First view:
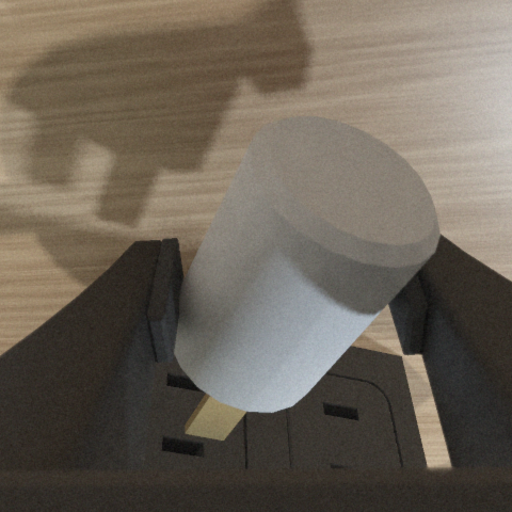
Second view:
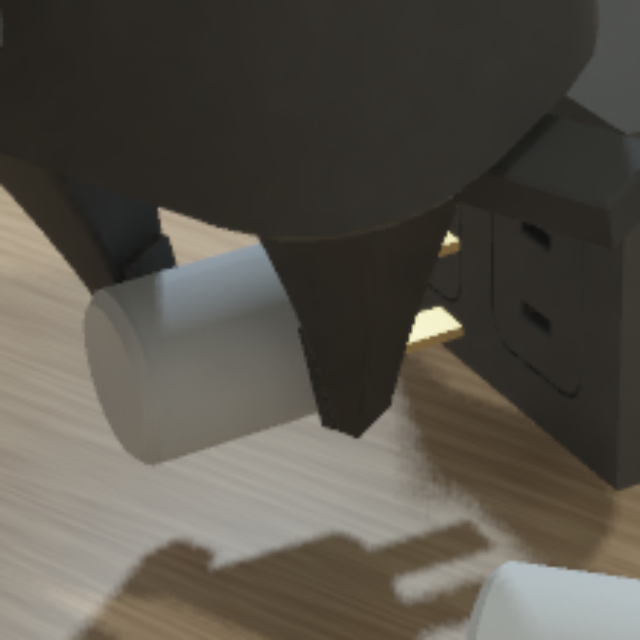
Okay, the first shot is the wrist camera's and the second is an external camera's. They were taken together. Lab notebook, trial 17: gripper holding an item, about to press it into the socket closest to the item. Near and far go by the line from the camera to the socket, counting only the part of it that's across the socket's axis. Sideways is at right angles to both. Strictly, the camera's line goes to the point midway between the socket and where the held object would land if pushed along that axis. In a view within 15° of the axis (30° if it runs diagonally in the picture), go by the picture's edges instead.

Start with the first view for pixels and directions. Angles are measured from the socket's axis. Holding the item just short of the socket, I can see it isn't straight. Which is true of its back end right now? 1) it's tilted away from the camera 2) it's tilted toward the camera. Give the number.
1
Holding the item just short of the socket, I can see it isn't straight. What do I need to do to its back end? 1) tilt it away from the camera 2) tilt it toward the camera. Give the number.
2
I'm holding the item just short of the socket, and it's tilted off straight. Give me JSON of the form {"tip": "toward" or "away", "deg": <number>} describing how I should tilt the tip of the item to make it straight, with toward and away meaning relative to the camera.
{"tip": "away", "deg": 1.9}
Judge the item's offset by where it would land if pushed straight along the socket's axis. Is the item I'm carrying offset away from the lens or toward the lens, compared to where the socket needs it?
It's offset toward the lens.
